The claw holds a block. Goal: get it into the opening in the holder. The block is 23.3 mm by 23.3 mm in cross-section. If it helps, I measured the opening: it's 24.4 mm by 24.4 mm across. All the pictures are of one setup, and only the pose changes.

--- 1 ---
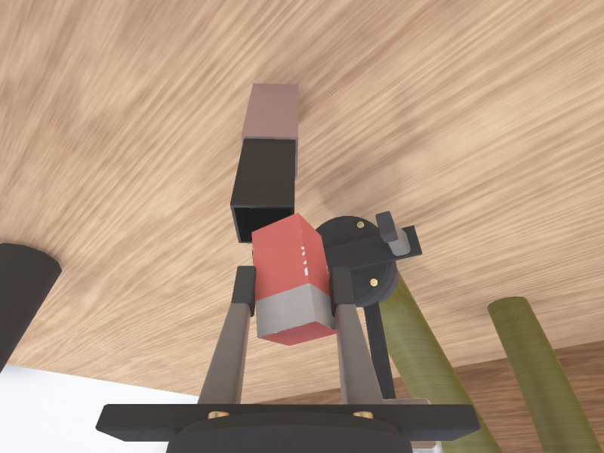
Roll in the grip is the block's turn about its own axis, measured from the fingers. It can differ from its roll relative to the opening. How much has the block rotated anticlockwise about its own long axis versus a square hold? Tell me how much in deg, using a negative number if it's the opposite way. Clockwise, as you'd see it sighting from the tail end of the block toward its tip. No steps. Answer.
+29
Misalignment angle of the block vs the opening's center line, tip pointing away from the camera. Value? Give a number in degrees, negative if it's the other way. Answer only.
-5
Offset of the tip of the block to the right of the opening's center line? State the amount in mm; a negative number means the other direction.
+10.9
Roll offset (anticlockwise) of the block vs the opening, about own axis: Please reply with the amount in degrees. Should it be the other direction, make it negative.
+30
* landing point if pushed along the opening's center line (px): (287, 229)

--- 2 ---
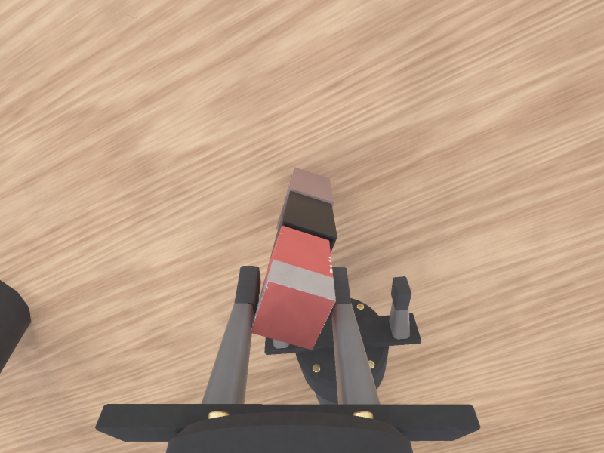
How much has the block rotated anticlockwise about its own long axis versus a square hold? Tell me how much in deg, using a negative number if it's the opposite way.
-17
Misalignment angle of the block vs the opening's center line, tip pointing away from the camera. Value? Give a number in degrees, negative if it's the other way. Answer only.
0
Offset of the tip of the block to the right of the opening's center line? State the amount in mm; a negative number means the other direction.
-1.8
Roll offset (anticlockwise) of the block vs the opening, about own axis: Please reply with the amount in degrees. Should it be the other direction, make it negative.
-1
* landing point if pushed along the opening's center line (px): (298, 251)

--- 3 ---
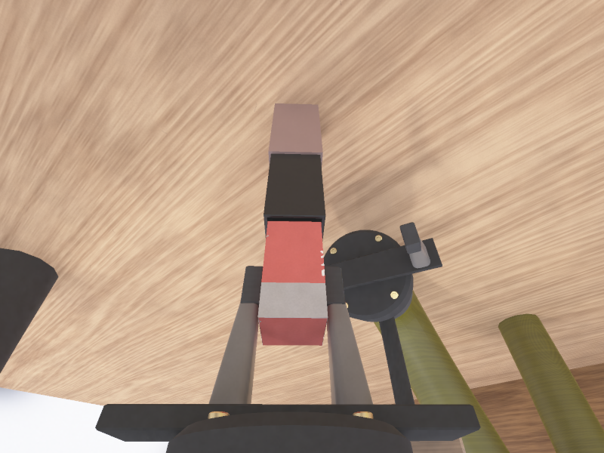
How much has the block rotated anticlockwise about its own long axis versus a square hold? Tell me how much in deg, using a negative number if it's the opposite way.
0
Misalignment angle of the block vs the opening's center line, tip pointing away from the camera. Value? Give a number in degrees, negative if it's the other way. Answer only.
0
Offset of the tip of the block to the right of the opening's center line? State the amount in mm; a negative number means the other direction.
0.0
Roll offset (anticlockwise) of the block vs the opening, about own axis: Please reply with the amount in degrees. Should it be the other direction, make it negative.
0
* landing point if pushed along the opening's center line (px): (294, 236)

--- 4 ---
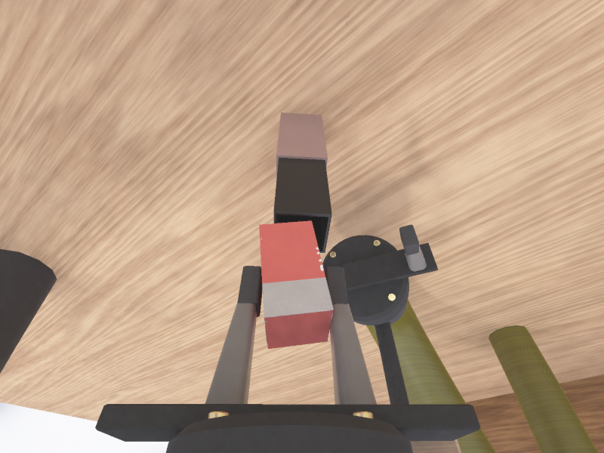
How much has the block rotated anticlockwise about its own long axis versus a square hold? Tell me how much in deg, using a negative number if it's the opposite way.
0
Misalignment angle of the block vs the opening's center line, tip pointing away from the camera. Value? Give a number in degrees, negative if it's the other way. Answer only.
0
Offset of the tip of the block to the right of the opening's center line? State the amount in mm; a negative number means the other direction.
-7.3
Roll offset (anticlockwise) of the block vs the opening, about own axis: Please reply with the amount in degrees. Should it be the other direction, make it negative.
+2
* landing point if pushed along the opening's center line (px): (286, 229)

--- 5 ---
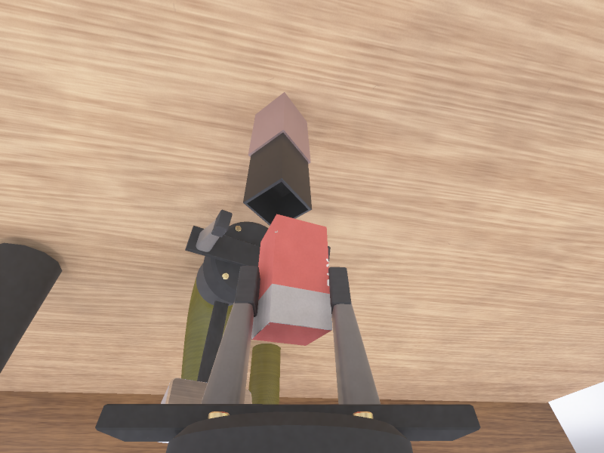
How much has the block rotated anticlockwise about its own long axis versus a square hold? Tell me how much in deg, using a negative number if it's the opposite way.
-21
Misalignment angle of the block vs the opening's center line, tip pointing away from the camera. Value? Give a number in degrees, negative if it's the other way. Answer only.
-9
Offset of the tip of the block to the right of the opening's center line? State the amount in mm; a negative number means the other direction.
+7.5
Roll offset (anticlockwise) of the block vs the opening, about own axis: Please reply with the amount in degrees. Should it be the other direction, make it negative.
+31
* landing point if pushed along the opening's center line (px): (291, 192)
